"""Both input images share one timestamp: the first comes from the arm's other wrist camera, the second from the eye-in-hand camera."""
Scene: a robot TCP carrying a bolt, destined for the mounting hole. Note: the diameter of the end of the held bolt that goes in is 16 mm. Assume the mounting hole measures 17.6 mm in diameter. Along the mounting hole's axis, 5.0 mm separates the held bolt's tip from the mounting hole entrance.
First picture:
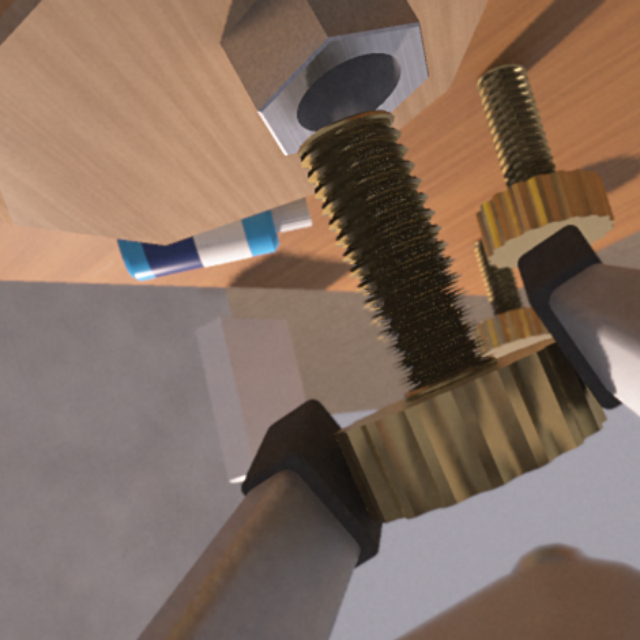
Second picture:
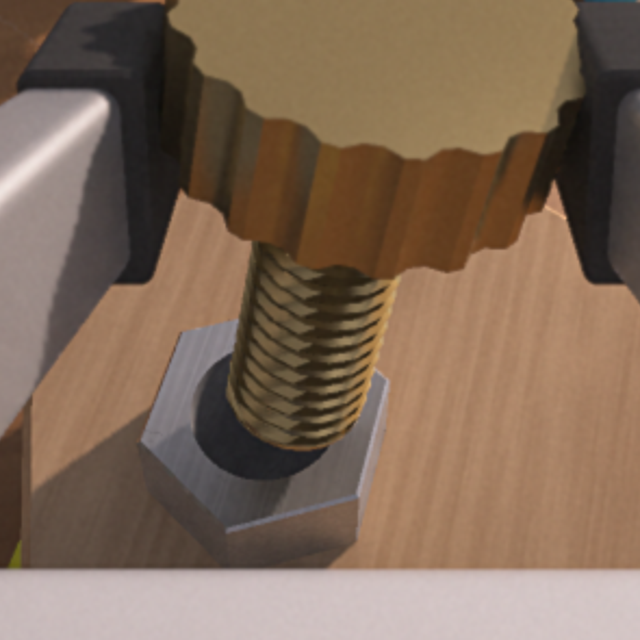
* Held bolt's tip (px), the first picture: (344, 132)
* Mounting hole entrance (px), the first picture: (349, 94)
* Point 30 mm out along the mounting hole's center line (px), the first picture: (446, 261)
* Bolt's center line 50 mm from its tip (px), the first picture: (476, 439)
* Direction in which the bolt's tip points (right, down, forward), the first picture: [-0.40, -0.92, -0.03]
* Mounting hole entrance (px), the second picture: (265, 409)
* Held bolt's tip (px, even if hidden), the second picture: (295, 395)
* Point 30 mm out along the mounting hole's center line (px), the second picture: (257, 266)
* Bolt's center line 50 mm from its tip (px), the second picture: (374, 51)
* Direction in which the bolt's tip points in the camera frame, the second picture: [-0.18, 0.77, 0.61]
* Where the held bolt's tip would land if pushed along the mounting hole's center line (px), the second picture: (295, 416)
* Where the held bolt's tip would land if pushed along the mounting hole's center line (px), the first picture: (328, 106)
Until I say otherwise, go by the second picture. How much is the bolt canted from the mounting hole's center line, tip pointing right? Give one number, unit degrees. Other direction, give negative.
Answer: -9.2
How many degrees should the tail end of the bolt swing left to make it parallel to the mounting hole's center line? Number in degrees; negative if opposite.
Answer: 9.2
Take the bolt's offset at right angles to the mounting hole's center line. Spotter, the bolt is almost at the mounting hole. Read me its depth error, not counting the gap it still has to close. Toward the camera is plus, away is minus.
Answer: +1 mm
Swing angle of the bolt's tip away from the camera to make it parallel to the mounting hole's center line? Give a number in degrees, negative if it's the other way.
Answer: 9.2
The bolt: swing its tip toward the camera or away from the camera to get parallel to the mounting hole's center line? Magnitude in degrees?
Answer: Away, 9.2°
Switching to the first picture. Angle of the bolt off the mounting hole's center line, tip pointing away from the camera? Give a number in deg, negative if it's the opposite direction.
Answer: -11.1
